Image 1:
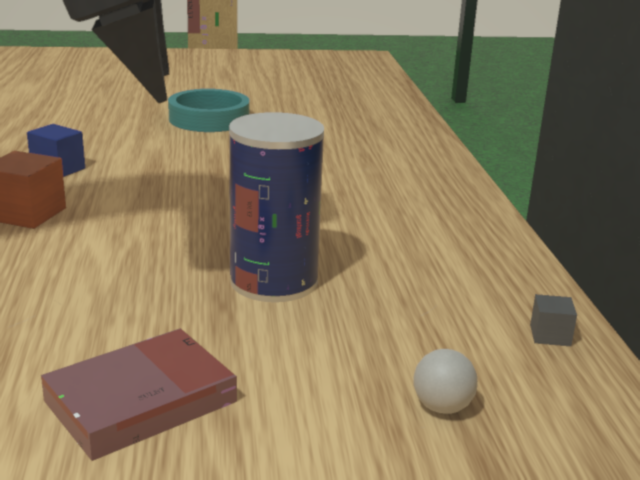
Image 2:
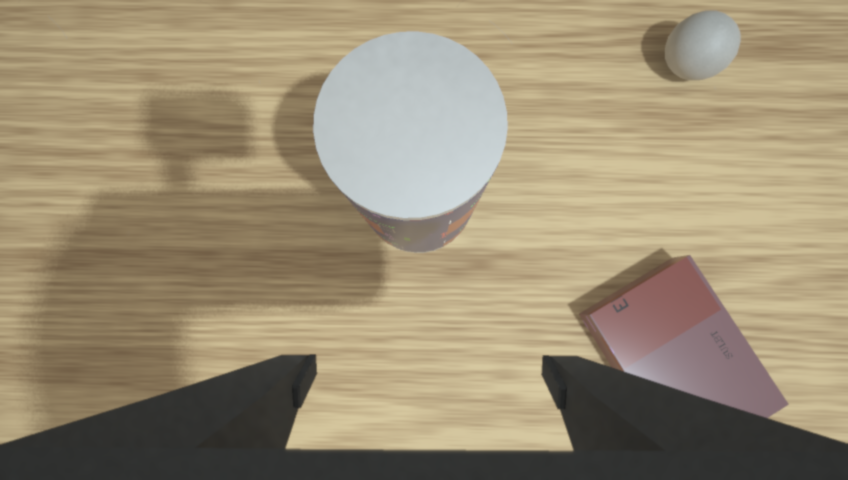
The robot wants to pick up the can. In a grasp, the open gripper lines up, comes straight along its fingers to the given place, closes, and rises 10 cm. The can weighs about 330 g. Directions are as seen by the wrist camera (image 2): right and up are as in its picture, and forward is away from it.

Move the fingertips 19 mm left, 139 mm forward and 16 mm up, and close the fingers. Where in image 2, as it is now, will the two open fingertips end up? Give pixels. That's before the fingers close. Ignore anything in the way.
(342, 268) and (444, 268)

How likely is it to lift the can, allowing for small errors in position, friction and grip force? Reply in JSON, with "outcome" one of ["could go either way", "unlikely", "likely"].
{"outcome": "unlikely"}
